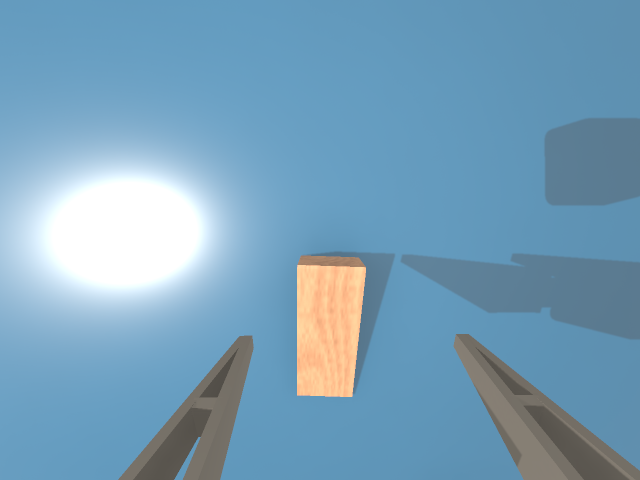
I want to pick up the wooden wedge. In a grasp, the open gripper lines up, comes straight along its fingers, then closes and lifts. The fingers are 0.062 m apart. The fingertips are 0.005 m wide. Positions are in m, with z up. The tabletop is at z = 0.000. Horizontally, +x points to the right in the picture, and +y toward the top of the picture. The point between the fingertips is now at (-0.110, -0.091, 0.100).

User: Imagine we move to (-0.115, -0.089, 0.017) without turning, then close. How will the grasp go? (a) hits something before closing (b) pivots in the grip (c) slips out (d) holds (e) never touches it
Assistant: d

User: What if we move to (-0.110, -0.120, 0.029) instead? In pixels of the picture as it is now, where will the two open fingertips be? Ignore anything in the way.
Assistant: (283, 332) and (393, 331)

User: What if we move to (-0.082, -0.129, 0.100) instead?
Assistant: (343, 452) and (535, 451)

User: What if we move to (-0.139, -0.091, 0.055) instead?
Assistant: (213, 296) and (348, 295)

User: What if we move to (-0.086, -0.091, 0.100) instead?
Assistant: (332, 341) and (533, 340)
